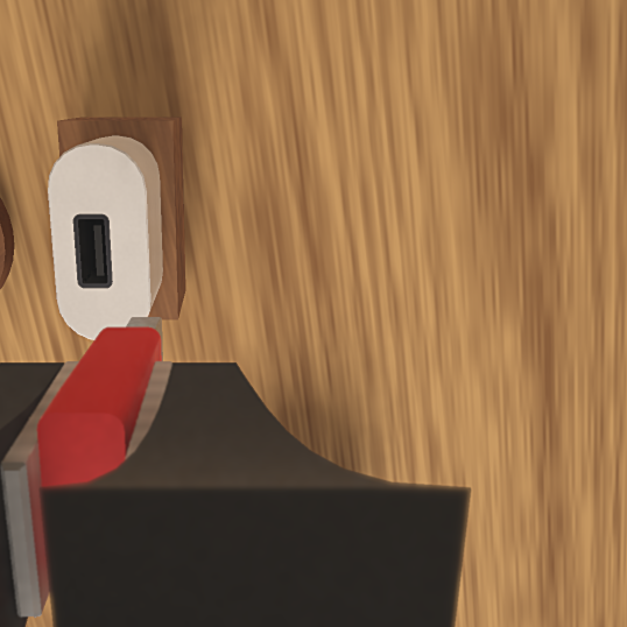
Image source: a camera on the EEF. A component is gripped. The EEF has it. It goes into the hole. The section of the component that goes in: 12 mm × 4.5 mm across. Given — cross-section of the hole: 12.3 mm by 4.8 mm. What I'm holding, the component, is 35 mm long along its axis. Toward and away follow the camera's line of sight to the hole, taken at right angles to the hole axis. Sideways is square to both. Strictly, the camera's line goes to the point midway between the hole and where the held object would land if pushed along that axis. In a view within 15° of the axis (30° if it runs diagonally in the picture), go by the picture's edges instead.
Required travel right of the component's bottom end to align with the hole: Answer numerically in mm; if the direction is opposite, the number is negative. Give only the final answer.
-16.1
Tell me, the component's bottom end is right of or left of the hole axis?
Right
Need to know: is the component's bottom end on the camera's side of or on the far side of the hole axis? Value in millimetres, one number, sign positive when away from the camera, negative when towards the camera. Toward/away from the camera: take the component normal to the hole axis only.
0.9
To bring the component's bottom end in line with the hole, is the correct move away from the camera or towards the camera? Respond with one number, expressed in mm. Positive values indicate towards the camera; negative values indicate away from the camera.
0.9
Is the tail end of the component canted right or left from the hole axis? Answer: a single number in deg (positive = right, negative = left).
-2
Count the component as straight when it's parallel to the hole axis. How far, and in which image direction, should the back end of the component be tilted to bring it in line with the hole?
2° to the right
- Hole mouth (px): [93, 251]
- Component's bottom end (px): [147, 355]
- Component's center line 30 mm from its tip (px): [98, 469]
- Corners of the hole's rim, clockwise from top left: [77, 218], [104, 218], [108, 283], [82, 283]
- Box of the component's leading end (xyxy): [131, 316, 164, 393]
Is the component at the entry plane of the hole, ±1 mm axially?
No
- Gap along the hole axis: 25.8 mm
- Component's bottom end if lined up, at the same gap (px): [52, 296]
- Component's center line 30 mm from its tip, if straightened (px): [105, 479]
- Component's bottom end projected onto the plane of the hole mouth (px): [167, 298]
